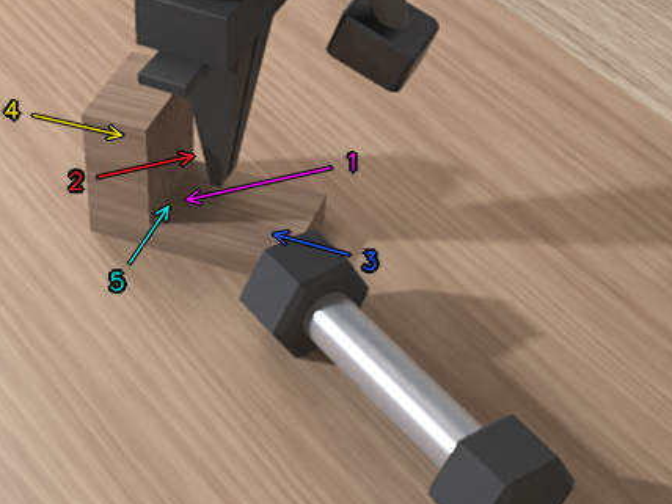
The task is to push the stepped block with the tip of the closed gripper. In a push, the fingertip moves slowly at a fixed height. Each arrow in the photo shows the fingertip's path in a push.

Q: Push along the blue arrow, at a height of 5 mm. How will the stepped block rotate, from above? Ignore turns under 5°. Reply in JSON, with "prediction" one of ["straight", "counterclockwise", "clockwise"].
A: {"prediction": "straight"}
